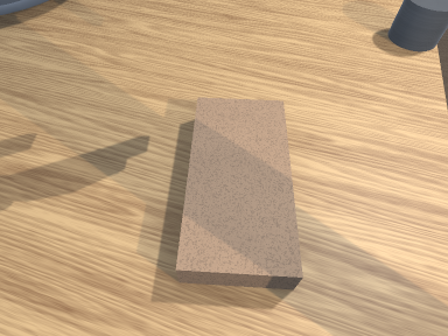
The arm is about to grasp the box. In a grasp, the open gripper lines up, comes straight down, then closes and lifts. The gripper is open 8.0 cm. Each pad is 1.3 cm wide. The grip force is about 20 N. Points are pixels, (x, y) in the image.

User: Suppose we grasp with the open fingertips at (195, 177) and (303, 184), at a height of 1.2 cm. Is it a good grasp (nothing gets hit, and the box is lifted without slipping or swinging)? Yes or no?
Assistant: No
